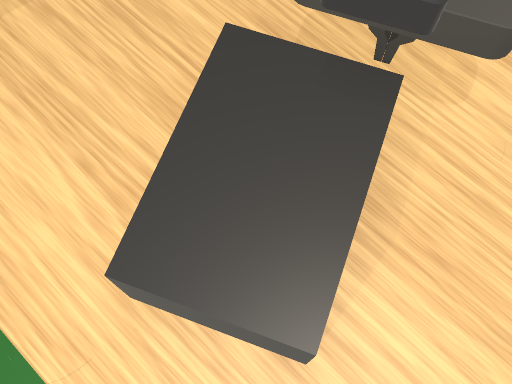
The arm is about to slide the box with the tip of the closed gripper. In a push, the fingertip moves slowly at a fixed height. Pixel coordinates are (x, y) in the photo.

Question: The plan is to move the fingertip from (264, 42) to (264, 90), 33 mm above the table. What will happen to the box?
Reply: It slides along with almost no turn.
